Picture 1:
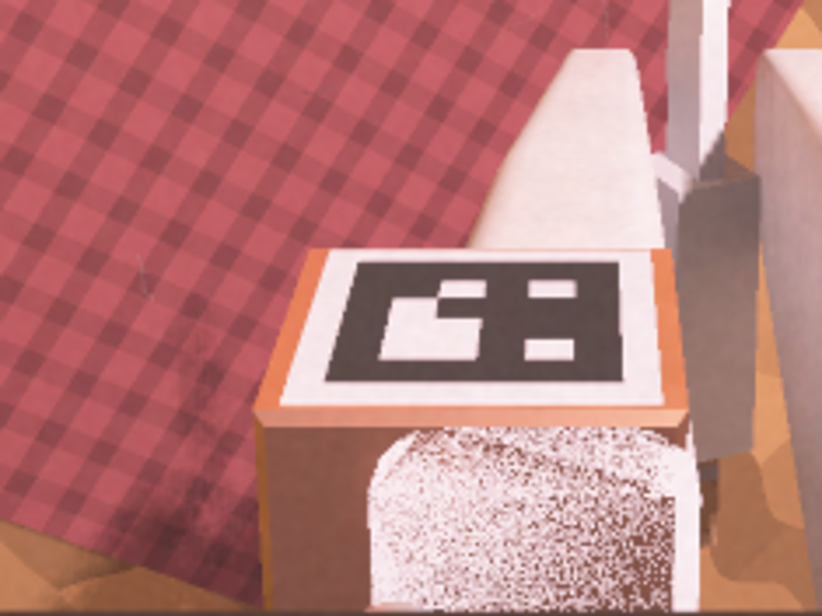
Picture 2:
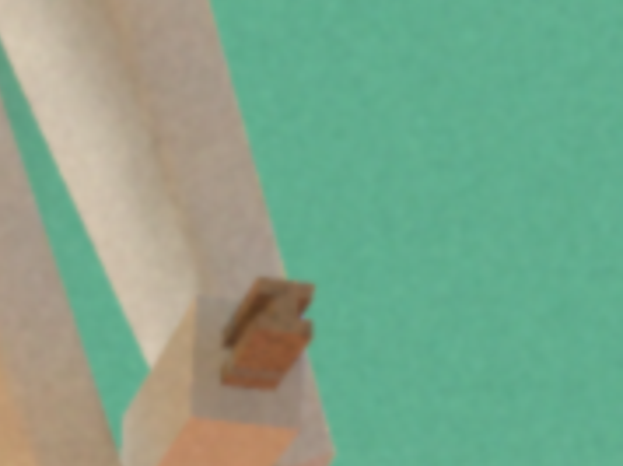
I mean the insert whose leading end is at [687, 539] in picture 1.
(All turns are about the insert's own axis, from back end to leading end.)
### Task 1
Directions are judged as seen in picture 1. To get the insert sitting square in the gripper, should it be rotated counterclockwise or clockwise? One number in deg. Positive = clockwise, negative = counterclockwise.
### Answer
25
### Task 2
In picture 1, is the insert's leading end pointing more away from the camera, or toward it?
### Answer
away
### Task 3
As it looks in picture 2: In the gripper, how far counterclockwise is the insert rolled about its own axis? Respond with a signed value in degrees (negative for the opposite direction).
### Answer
-25
